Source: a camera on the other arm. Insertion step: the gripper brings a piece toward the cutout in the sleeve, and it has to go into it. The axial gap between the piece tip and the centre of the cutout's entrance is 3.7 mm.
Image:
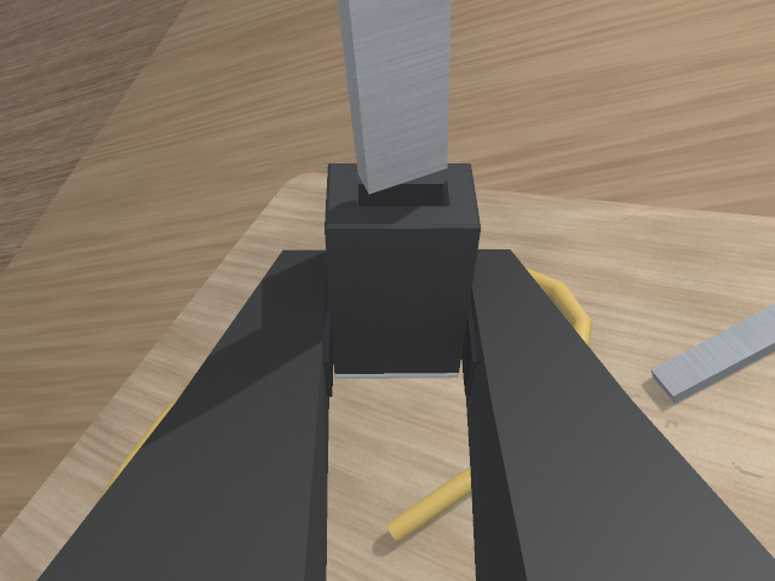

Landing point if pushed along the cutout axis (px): [401, 193]
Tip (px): [402, 171]
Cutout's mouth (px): [401, 192]

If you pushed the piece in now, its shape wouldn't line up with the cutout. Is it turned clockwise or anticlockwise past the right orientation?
It's turned anticlockwise past it.
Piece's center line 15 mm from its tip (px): [397, 72]

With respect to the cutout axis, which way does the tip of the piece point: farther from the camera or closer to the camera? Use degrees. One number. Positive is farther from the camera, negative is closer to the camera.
+6

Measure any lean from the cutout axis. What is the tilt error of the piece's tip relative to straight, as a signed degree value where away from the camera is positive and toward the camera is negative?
+6°
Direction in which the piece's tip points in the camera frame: [0.04, 0.59, 0.81]

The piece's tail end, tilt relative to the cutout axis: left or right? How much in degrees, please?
3 degrees left

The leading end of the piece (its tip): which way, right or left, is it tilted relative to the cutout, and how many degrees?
Right, 3°
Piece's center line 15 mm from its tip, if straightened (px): [406, 63]

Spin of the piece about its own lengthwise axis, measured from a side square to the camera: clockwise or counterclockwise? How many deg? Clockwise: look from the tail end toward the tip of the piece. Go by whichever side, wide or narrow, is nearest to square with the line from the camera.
21 degrees counterclockwise
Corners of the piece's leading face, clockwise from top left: [358, 174], [434, 149], [447, 168], [369, 194]
